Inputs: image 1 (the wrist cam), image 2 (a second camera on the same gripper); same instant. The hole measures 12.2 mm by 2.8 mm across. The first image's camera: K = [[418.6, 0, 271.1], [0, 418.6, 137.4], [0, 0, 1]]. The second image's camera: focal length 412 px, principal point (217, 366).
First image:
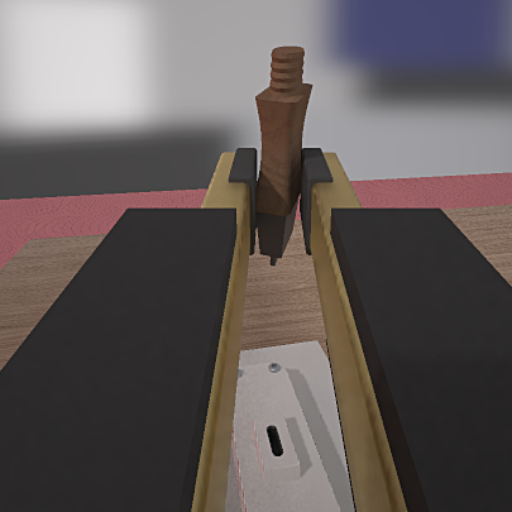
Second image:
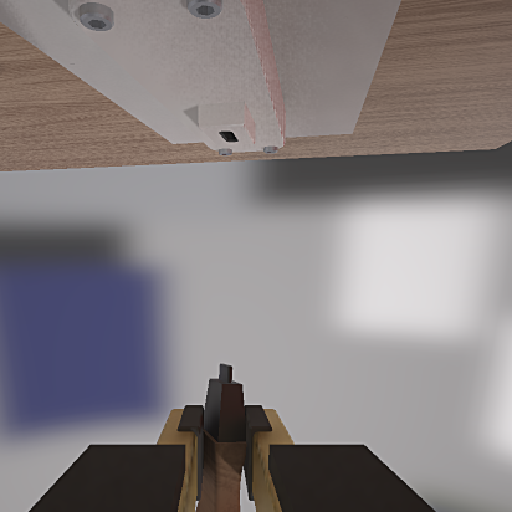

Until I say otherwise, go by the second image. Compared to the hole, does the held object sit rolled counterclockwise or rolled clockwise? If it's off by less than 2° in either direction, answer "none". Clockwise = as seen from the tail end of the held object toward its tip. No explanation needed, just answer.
Clockwise

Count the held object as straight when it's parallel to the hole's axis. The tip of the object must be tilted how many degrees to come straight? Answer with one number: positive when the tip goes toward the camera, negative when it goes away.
+12°

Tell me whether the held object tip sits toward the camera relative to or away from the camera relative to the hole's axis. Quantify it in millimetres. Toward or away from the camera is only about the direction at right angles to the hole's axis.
Toward, 1.5 mm

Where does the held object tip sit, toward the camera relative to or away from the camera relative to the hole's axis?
Toward

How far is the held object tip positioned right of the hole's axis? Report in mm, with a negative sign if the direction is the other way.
-0.7

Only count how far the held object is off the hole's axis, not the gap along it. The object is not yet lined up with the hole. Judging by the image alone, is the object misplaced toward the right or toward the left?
Toward the left

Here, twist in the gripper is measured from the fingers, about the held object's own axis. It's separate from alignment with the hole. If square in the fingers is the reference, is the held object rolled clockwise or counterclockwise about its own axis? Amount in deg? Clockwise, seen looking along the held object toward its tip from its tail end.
Clockwise, 15°

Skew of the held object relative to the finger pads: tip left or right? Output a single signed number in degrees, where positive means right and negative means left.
3

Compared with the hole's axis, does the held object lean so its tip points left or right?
Right

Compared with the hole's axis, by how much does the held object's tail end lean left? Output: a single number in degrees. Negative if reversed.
3

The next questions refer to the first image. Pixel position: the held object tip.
(276, 256)

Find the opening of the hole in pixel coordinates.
(274, 440)

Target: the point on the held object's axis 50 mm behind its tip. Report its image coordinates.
(285, 108)

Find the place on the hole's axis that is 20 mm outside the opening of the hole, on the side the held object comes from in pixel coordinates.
(274, 387)

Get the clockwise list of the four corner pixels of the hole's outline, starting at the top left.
(267, 427), (274, 425), (282, 454), (274, 455)

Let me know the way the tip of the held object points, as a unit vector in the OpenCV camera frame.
[-0.05, 0.94, 0.33]

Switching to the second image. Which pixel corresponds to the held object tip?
(226, 364)

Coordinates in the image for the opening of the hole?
(229, 136)

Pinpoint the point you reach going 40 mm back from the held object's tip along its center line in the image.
(220, 483)

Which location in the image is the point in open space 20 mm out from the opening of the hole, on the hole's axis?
(228, 211)

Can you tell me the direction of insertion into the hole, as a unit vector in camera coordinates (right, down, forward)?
[0.00, -0.96, -0.29]

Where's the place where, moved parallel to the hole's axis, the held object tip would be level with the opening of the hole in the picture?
(226, 135)

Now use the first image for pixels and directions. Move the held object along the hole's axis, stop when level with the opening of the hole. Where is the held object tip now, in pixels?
(276, 443)
